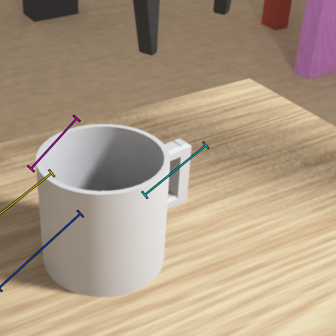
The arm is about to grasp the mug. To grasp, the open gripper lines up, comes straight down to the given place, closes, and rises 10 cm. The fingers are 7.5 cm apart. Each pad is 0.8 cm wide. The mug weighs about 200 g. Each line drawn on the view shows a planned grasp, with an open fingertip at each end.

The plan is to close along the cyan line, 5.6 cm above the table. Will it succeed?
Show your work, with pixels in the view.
Open fingertips: [144, 194] and [205, 145]
Way in: clear.
The fingers overlap it by 2.2 cm from their tips.
Width at the pads: 4.2 cm
Once gripped, the pads press on it about 5° from head-on.
Weight: about 200 g
Center of mass: [110, 212], 3.9 cm horizontally from the middle of where it's gripped
The pads can hold that.
Answer: Yes
